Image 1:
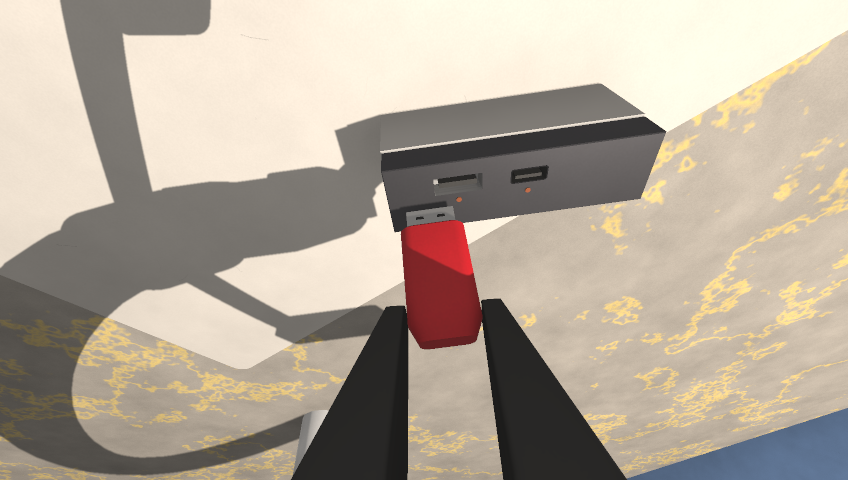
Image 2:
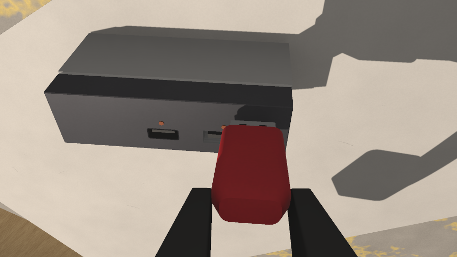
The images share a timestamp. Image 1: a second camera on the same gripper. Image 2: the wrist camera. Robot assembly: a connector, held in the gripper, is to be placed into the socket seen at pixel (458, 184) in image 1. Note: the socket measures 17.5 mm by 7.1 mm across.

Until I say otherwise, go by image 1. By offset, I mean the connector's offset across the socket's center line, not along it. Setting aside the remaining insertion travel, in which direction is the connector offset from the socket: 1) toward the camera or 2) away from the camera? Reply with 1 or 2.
2

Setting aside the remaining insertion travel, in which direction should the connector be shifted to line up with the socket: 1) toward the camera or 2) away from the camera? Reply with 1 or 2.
1

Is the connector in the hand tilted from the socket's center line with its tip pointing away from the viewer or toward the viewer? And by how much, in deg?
14° toward
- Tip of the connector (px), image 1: [429, 214]
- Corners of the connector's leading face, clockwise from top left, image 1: [405, 211], [452, 205], [453, 216], [408, 223]
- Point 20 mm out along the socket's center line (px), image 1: [467, 218]
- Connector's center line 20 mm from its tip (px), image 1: [436, 260]
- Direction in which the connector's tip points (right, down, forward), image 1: [-0.10, -0.83, 0.55]
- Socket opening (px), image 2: [223, 138]
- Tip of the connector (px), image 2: [252, 128]
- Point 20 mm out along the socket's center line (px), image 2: [219, 174]
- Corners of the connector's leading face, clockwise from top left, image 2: [230, 119], [275, 122], [273, 137], [230, 135]
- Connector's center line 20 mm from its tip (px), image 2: [251, 155]
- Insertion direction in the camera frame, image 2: [0.08, -0.67, 0.74]
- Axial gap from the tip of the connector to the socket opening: 3 mm
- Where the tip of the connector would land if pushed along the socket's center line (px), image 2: [252, 123]
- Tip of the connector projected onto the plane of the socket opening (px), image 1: [429, 209]
